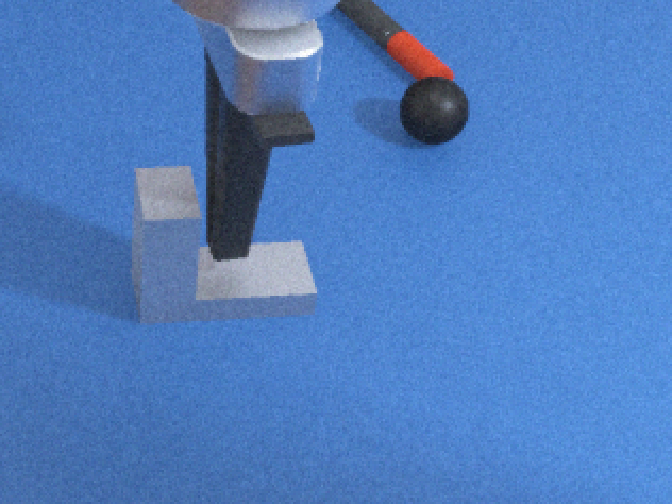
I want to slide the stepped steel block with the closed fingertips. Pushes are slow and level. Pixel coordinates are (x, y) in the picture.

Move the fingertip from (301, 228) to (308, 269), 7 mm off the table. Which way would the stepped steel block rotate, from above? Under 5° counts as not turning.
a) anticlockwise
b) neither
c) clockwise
c
